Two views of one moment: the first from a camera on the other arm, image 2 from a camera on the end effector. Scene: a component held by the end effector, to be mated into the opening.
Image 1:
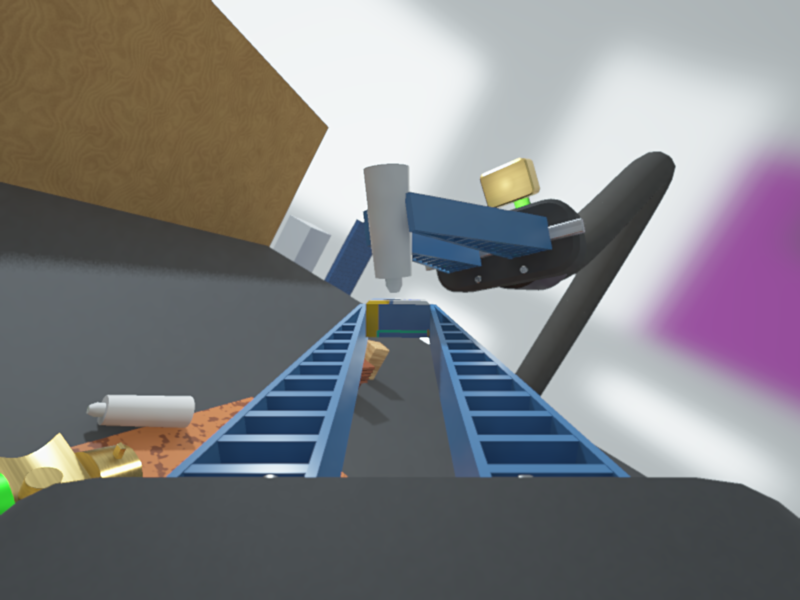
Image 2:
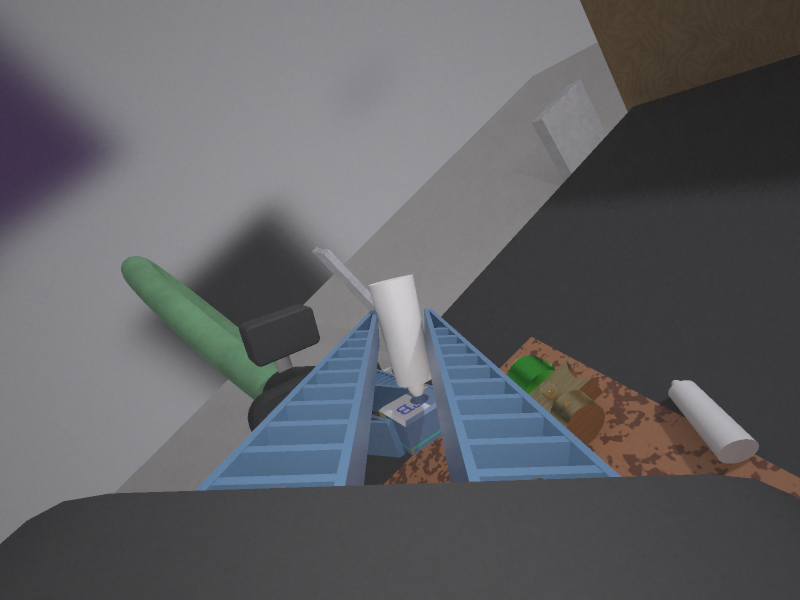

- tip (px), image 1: [394, 292]
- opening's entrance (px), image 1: [392, 299]
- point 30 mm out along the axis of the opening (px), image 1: [393, 233]
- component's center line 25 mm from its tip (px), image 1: [390, 237]
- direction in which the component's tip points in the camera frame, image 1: [0.07, 0.99, 0.15]
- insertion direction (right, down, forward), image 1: [-0.01, 1.00, 0.05]
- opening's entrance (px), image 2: [419, 399]
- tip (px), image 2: [418, 394]
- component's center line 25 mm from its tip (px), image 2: [405, 343]
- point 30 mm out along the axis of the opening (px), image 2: [405, 341]
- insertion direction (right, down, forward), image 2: [0.23, 0.94, 0.24]
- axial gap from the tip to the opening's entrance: 3.3 mm
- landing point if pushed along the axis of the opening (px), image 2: [419, 400]
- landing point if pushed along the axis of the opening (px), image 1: [394, 299]
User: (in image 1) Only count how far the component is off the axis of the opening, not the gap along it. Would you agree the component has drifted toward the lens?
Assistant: No
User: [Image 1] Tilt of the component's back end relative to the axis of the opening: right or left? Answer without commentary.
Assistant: left
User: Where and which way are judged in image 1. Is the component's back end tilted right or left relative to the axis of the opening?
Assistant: left
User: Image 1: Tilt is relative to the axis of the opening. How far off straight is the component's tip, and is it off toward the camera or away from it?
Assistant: 6°, away from the camera
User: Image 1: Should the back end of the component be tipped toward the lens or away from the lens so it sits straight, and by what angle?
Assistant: Away from the lens, 6°
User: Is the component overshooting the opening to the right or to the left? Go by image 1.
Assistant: right
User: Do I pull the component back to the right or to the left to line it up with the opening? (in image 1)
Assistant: left
